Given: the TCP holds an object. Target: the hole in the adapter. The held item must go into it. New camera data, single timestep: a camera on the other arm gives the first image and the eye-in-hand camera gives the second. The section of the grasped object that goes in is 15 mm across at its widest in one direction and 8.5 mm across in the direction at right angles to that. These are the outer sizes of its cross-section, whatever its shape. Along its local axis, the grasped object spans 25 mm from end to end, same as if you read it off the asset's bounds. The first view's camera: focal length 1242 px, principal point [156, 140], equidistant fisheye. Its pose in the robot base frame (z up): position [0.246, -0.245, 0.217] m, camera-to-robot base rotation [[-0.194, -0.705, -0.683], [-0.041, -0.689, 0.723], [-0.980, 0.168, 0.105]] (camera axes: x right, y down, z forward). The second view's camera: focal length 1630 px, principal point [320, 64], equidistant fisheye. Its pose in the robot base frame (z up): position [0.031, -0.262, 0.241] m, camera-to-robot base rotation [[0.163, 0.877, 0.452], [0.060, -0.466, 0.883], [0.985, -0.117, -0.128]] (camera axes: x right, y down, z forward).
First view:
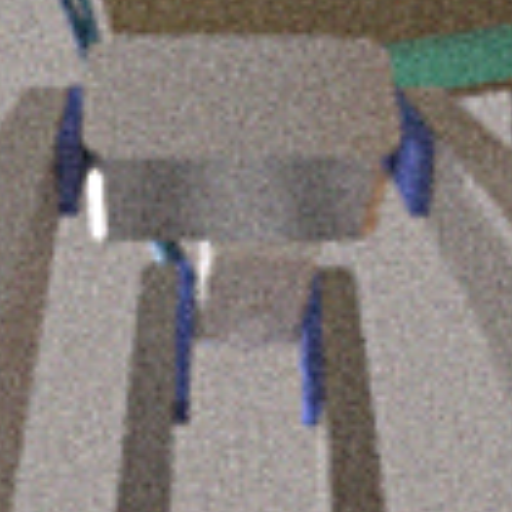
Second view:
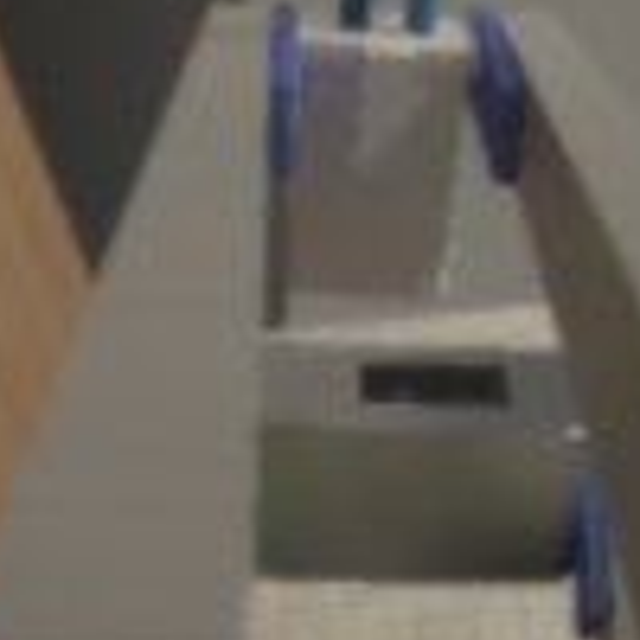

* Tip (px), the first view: [263, 229]
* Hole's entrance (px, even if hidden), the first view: [211, 180]
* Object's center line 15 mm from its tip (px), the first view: [252, 285]
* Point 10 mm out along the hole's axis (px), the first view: [208, 222]
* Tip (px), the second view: [365, 278]
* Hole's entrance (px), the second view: [433, 383]
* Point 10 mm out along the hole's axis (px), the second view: [439, 294]
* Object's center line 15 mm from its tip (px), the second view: [377, 135]
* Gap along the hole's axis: 11.5 mm
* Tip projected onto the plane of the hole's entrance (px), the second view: [359, 382]
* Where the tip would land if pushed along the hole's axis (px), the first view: [269, 181]
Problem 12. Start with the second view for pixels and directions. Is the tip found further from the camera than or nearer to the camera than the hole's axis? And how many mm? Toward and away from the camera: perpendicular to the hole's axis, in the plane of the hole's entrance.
0.6 mm nearer
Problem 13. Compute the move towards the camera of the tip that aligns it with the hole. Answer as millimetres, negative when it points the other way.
-0.6
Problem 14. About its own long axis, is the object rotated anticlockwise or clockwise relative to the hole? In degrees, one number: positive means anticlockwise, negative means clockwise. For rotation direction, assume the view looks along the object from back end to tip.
+2
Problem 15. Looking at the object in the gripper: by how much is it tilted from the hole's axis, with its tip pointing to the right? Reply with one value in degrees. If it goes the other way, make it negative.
-2
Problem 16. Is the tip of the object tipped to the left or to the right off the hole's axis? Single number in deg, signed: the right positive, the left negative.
-2
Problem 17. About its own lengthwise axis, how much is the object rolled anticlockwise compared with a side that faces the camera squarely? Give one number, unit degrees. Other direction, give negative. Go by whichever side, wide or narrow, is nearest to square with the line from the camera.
+5
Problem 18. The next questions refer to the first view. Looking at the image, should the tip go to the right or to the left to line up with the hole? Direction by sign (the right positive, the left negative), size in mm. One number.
-7.3
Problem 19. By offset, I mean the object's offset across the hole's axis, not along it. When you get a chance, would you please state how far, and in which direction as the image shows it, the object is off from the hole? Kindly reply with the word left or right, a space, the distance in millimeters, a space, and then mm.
right 7.3 mm
